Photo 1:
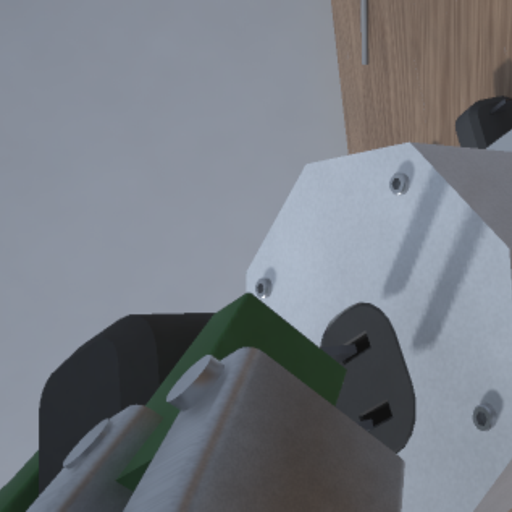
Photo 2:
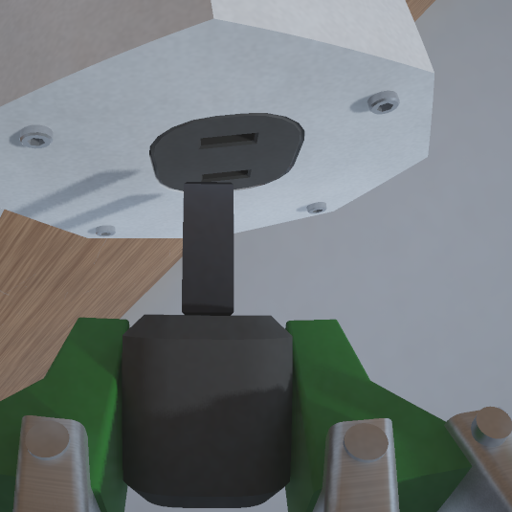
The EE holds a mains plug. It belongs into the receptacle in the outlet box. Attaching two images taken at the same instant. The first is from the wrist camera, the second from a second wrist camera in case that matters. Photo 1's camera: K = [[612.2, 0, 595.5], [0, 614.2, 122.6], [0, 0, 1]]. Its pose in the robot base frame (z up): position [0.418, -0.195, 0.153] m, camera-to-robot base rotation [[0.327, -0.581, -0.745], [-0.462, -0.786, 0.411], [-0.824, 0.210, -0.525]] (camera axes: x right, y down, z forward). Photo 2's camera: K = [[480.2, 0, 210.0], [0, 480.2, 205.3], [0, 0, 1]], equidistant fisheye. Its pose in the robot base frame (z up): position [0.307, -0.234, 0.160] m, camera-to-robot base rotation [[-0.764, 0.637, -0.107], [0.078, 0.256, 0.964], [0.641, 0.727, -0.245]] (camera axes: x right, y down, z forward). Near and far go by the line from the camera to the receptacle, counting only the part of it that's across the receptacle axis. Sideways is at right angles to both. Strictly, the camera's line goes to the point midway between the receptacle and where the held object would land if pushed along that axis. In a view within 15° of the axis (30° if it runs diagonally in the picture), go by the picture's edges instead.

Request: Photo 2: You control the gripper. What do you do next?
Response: Tilt the mains plug's back end 7 degrees to the right and 5 degrees toward the viewer, pivoting on its tip. Move the mains plug 3.2 mm to the right and 1.8 mm away from the viewer. Then guide it straight in.
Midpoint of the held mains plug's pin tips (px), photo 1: (352, 392)
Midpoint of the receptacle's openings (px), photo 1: (364, 381)
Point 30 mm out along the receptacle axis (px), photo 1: (190, 439)
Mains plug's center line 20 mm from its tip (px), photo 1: (244, 411)
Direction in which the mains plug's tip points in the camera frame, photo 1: [0.43, 0.24, 0.87]
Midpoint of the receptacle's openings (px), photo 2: (226, 160)
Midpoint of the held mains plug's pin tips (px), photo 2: (208, 194)
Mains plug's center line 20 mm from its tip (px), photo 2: (207, 338)
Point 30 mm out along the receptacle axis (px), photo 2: (253, 366)
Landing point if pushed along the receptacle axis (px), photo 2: (204, 158)
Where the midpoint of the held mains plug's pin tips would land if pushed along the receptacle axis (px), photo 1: (379, 383)
